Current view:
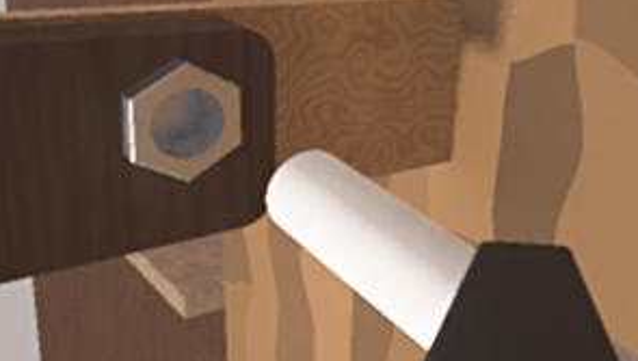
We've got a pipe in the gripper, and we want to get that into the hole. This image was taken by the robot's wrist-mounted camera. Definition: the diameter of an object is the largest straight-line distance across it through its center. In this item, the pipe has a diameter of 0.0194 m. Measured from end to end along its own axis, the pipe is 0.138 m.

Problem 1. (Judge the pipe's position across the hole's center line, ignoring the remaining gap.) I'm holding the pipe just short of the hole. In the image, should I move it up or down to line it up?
down
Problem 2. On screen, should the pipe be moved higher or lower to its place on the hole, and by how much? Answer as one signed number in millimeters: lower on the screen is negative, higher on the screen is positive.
-2 mm
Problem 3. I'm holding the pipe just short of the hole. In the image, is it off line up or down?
up
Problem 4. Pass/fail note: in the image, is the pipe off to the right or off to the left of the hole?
Off to the right
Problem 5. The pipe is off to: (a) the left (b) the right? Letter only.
b
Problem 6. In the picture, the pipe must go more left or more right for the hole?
More left
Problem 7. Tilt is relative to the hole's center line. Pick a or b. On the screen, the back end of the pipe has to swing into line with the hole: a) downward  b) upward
b
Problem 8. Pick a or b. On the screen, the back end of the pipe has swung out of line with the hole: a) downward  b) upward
a
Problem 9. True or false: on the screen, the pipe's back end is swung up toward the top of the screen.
False
